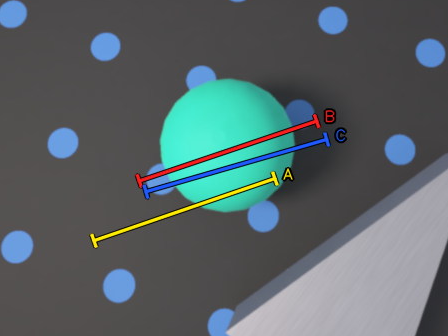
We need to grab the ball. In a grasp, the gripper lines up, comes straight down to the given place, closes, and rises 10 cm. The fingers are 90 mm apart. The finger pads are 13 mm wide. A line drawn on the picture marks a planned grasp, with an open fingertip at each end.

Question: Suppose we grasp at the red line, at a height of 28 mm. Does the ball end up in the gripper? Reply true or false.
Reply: true
